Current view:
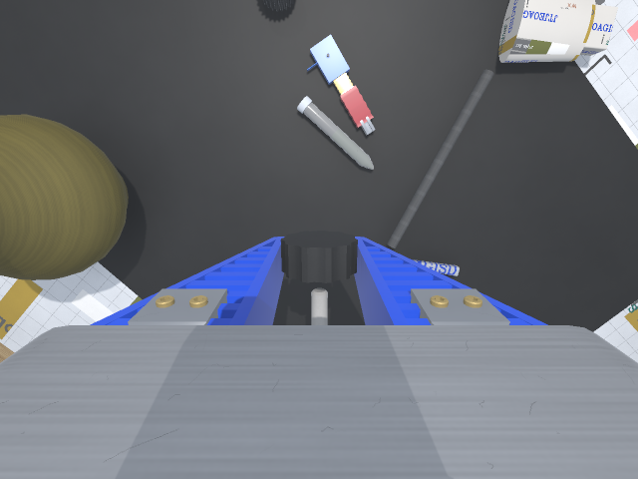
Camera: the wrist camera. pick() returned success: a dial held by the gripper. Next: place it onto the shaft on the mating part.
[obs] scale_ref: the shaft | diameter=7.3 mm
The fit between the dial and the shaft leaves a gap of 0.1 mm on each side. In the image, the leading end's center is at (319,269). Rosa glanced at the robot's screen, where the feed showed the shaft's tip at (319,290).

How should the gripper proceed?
It's lined up and straight, so push it straight on.
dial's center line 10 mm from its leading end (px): (319,247)
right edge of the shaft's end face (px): (325,290)
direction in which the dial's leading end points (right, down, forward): [0.00, 0.97, 0.23]
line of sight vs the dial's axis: 71 degrees
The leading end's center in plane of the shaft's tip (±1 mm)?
no
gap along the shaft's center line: 10 mm
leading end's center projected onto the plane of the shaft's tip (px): (319,290)
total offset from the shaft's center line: 0 mm
